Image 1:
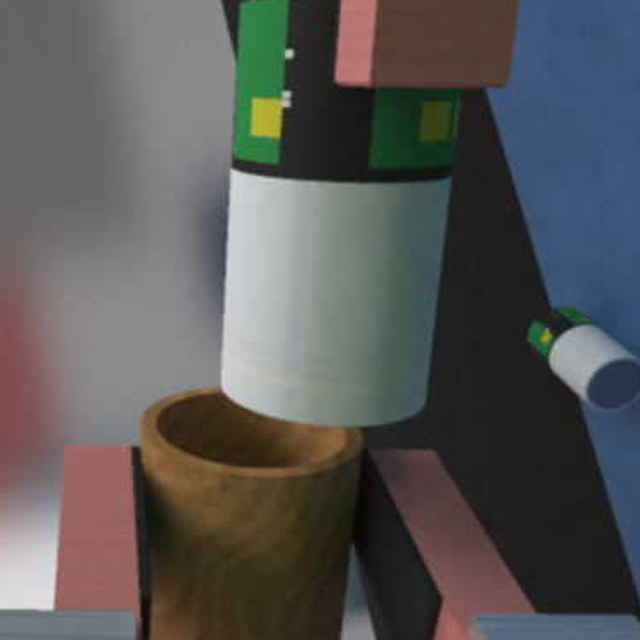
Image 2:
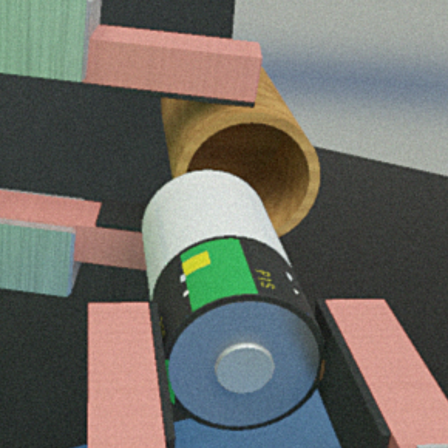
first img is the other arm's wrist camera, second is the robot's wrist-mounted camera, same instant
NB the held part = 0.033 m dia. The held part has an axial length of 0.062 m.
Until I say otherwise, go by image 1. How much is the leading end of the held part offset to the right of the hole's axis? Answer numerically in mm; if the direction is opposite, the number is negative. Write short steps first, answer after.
Tip at (320, 390), hole at (249, 426)
Gap along the axis ≈ 11.9 mm
Pushed straight in, it lands at (314, 455)
Its miss has a component of 67.0 px right
Scale that way ≈ 5.77 px/mm
Offset = 67.0 / 5.77 = 11.6 mm
Answer: 11.6
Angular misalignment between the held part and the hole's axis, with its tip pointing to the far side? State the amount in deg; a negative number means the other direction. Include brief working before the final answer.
If it were straight, the held part would be seen about 69° from end-on
It's seen about 71° from end-on
Its rear end leans 71 - 69 = 2° to the far side, so its tip points to the near side
Answer: -2
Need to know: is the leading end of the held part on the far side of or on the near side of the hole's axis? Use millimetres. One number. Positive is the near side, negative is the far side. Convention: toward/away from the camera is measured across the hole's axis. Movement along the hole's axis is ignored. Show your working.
Image 1: tip at (320, 390), hole at (249, 426)
Image 2: tip at (203, 227), hole at (247, 181)
Let g be the gap along the axis, d the offset away from image 1's camera, and s the offset to the right in image 1
s ≈ 11.6 mm
In image 1 it looks 6.8 mm out along the axis: 0.92 g + 0.4 d - 0.02 s = 6.8
In image 2 it looks -14.9 mm across the axis (right is positive): 0.76 d - 0.65 s = -14.9
Solving: g = 11.9 mm, d = -9.7 mm
Answer: 9.7
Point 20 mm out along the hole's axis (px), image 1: (256, 322)
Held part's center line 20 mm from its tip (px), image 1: (330, 273)
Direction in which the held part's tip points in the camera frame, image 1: [-0.01, 0.96, 0.28]
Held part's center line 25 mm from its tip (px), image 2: (217, 274)
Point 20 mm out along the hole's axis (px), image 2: (259, 212)
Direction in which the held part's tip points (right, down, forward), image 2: [-0.03, -0.42, 0.91]
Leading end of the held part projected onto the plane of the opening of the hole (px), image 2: (199, 208)
